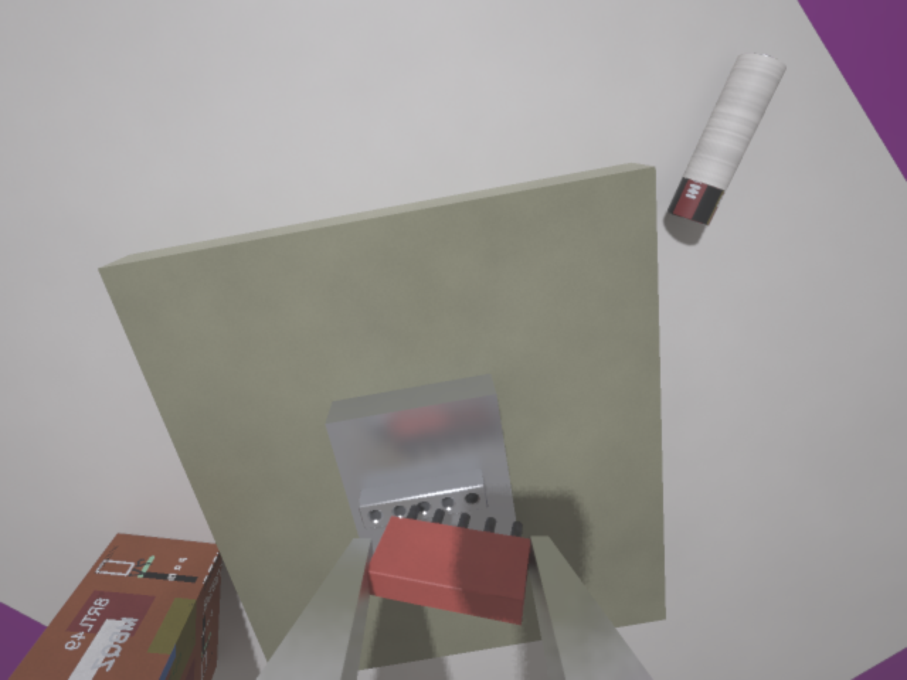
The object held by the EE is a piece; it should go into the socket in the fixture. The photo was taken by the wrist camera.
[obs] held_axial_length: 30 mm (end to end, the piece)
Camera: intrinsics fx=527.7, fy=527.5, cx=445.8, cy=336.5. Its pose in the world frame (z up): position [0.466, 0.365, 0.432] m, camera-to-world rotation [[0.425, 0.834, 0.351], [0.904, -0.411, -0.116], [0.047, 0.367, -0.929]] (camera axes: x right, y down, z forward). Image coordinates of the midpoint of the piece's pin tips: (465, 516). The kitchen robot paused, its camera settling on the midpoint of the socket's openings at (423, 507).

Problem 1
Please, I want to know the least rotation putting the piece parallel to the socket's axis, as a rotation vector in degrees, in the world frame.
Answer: [-16, 4, 0]
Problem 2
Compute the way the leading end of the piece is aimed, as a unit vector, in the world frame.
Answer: [0.07, 0.28, -0.96]
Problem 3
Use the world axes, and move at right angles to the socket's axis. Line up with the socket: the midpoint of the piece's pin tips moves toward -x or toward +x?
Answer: -x
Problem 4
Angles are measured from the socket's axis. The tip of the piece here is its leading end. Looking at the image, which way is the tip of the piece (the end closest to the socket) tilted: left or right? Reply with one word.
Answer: right
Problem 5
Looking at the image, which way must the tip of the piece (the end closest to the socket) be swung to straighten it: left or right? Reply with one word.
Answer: left
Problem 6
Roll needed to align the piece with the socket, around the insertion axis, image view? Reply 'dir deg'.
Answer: ccw 9
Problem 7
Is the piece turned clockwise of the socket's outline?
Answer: Yes.
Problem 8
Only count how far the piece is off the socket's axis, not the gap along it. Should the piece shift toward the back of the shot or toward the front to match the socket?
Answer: Toward the back
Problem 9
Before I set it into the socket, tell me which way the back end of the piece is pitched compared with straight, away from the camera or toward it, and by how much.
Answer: Away from the camera by 2°
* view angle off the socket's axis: 39°
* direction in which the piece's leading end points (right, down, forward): [0.24, -0.40, 0.88]
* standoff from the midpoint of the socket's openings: 10 mm
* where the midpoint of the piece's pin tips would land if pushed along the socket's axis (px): (463, 496)
